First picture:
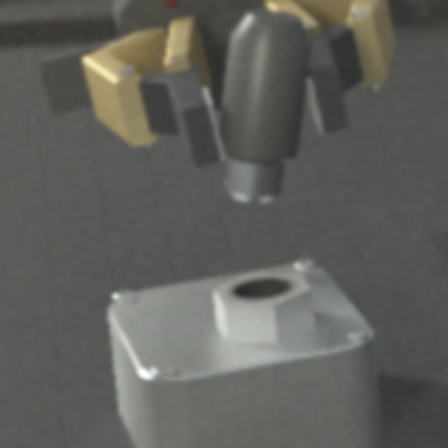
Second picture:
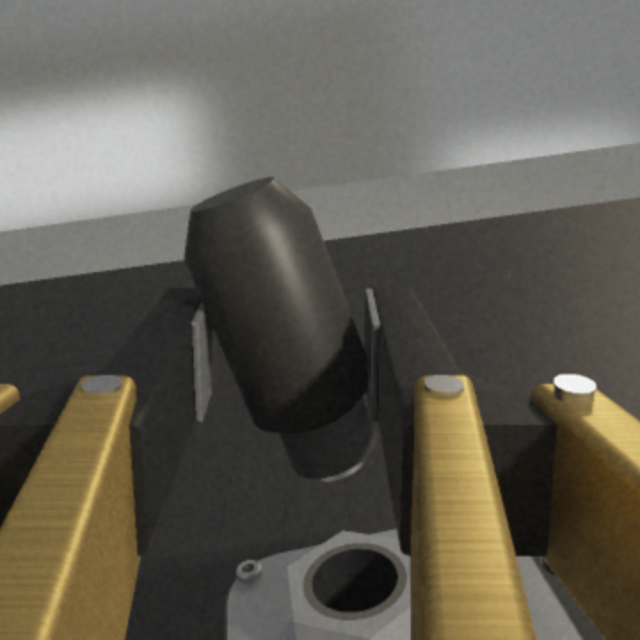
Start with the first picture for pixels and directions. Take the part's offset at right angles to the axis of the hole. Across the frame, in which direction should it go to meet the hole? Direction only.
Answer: right
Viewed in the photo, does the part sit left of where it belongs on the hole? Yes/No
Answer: Yes
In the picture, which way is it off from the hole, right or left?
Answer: left
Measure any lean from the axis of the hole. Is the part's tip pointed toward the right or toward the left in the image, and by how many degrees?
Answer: Toward the left, 12°
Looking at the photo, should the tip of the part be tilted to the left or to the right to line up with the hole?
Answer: To the right.
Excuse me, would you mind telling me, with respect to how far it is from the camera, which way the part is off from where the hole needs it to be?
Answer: Too far from the camera
